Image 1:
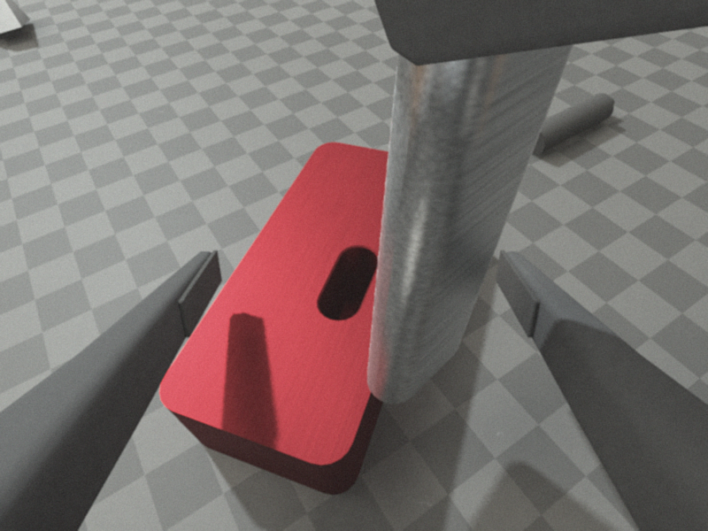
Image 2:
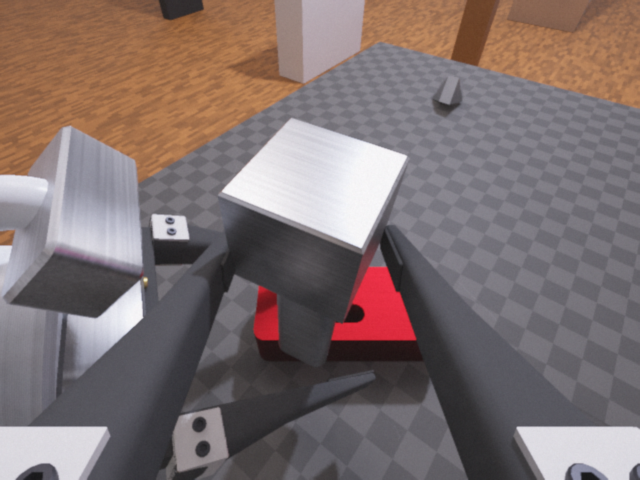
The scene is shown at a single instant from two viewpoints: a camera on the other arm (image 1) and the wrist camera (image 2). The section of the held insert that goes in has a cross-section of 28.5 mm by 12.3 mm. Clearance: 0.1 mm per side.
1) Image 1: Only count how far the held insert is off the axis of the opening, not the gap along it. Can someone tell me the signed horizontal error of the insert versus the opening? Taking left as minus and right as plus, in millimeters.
+17 mm

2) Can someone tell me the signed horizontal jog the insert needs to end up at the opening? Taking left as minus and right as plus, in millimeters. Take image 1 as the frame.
-17 mm

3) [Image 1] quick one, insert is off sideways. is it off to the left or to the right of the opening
to the right

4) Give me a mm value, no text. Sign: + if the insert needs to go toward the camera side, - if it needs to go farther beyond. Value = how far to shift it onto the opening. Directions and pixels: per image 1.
-30

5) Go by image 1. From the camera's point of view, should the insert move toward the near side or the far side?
Toward the far side.

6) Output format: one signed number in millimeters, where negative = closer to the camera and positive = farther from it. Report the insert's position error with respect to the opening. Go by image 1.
-30

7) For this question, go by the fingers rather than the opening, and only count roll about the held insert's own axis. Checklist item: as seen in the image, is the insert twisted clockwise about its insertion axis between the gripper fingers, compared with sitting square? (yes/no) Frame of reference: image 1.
Yes

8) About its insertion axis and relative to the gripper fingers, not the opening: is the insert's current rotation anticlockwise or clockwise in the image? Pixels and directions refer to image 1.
clockwise

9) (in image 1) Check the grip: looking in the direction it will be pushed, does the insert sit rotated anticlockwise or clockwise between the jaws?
It sits rotated clockwise between the jaws.

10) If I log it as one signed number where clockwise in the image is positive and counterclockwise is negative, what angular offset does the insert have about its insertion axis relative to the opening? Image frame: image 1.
26°

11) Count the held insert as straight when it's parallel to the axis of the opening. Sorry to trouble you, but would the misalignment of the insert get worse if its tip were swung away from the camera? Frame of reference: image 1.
No

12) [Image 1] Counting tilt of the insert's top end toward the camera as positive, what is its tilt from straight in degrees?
-2°

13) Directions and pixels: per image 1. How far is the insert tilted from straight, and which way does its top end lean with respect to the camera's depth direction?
2 degrees, top end away from the camera

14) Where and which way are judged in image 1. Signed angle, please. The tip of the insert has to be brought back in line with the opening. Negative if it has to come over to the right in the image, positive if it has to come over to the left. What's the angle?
-4°
